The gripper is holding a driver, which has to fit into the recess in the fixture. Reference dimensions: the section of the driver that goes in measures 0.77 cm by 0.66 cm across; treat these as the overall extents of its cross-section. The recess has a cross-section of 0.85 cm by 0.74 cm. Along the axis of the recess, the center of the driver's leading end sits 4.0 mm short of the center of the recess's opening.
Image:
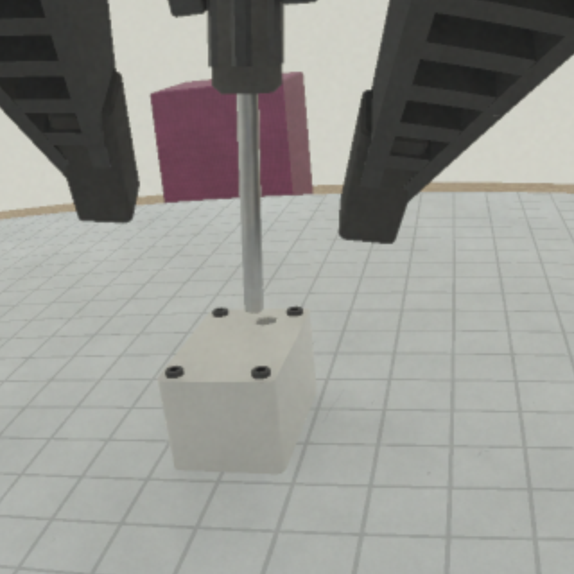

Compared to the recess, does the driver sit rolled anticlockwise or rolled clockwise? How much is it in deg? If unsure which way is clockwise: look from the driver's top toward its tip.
Hard to tell from this view: probably between 23° clockwise and 20° anticlockwise. A closer look or another angle would help.
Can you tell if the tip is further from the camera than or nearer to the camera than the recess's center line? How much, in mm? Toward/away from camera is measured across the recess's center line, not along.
1.6 mm further
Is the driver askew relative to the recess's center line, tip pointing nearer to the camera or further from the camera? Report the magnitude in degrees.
1° nearer
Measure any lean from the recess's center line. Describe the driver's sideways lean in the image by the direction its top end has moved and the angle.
Right, 4°
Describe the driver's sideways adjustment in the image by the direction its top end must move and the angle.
Left, 4°
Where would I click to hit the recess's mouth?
[265, 320]
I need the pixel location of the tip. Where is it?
[254, 310]
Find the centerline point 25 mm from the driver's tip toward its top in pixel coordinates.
[252, 248]
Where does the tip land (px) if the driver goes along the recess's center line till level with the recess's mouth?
[255, 320]
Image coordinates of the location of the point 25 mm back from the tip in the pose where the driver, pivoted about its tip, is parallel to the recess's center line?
[247, 248]
